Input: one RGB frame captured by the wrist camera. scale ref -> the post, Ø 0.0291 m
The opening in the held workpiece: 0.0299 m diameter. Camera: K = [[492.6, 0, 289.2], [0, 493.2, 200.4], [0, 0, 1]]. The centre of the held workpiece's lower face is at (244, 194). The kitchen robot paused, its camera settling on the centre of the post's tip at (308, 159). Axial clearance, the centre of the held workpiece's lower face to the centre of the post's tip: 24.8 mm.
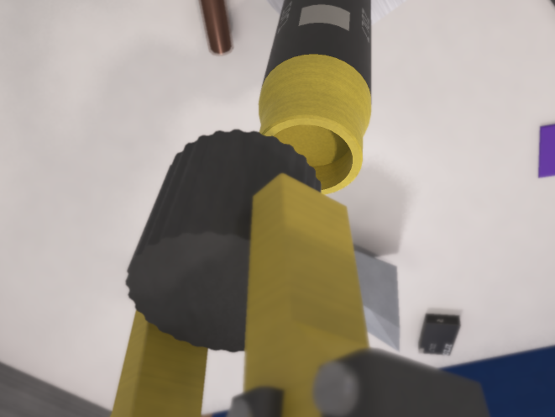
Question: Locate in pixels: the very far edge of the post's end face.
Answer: (300, 194)

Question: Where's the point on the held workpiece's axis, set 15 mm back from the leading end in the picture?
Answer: (234, 244)

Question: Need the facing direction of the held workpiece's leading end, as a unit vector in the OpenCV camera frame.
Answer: [0.07, -0.66, 0.74]

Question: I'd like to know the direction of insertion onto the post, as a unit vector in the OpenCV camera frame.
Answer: [0.11, -0.73, 0.68]

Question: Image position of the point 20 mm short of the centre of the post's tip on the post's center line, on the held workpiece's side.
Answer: (301, 215)

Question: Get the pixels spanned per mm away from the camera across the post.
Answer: 2.8

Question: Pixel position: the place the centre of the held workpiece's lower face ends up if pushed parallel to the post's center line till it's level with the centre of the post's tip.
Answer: (261, 124)

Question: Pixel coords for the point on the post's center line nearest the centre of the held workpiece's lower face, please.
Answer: (299, 231)

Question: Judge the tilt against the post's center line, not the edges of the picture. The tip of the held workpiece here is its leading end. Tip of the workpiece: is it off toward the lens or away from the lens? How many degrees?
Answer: Away from the lens, 6°

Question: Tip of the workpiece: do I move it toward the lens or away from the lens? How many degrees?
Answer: Toward the lens, 6°

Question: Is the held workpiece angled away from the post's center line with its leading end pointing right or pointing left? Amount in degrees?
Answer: 1° left

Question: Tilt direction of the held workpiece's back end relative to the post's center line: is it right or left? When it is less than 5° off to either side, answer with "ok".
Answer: ok

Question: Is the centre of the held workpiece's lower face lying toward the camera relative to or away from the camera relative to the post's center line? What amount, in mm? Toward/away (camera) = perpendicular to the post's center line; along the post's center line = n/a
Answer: 9.1 mm toward
